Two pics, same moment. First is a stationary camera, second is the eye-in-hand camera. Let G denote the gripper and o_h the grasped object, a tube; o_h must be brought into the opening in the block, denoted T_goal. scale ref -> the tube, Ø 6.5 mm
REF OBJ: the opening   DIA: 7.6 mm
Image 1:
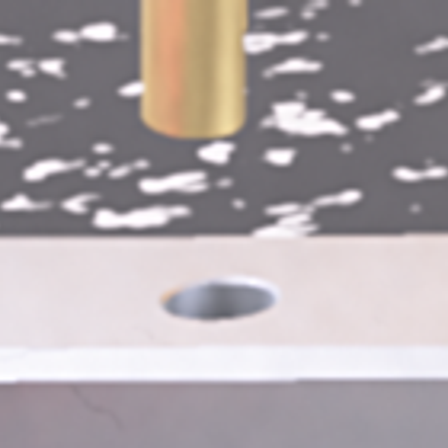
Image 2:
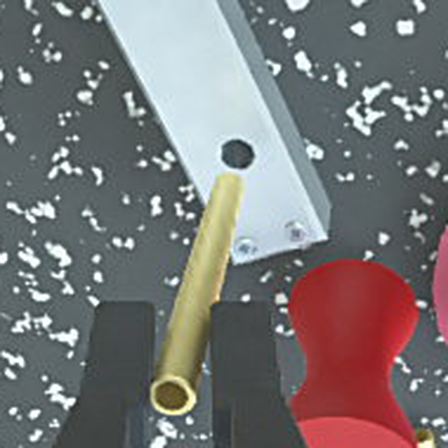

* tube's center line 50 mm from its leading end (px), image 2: (196, 305)
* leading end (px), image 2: (228, 186)
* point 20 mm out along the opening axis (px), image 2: (222, 203)
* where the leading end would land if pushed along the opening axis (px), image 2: (236, 158)
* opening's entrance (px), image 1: (219, 298)
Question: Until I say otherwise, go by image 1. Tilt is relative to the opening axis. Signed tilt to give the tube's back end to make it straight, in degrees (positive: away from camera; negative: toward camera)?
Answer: +6.9°
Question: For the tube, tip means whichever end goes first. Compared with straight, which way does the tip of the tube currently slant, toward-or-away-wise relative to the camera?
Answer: Away from the camera
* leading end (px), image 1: (193, 116)
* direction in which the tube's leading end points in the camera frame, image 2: [0.14, -0.47, 0.87]
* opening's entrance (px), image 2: (236, 155)
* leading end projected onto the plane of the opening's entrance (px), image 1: (210, 297)
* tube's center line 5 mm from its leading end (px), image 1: (193, 43)
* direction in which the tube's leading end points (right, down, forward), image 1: [-0.09, 0.78, 0.62]
